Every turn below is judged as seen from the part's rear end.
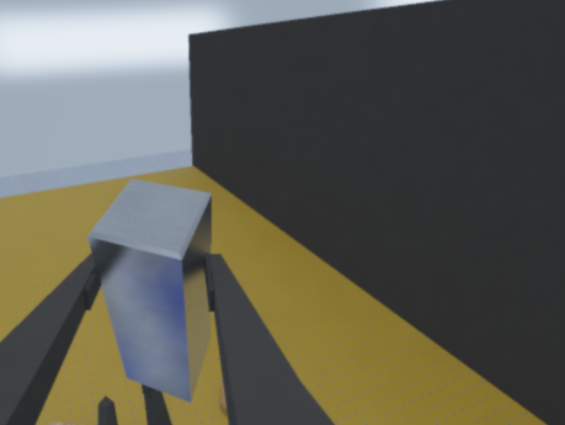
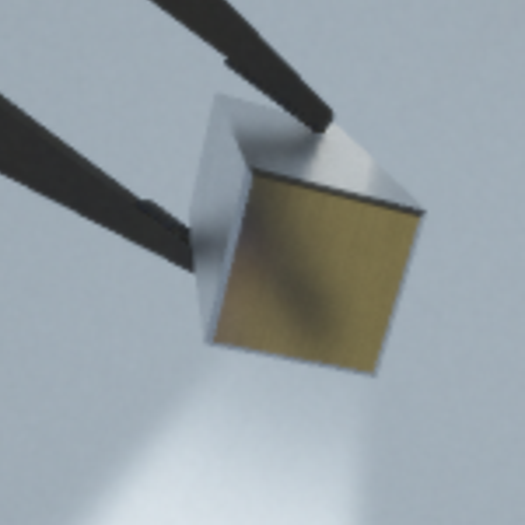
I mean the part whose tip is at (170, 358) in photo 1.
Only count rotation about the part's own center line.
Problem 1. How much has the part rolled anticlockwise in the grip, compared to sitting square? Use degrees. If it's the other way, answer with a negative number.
-19.3
